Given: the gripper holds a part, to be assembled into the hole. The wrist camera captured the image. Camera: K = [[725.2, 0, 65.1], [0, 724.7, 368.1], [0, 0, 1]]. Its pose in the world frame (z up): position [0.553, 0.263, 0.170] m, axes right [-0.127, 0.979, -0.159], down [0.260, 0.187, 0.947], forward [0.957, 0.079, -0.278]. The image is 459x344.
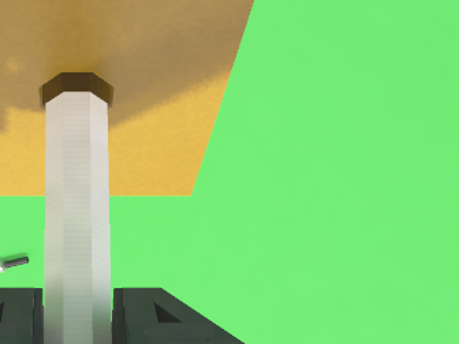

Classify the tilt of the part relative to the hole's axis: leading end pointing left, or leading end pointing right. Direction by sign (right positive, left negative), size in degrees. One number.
0
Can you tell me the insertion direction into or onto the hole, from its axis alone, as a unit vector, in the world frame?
[0.02, -0.16, -0.99]
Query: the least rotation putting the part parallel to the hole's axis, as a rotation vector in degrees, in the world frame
[0, 0, 0]
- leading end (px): (76, 108)
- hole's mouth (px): (76, 97)
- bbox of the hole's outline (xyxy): [41, 74, 111, 118]
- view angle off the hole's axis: 53°
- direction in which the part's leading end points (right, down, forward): [0.00, -0.96, 0.28]
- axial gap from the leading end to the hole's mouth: 1.6 mm
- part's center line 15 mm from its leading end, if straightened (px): (77, 222)
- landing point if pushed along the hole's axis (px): (76, 97)
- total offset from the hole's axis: 0.1 mm
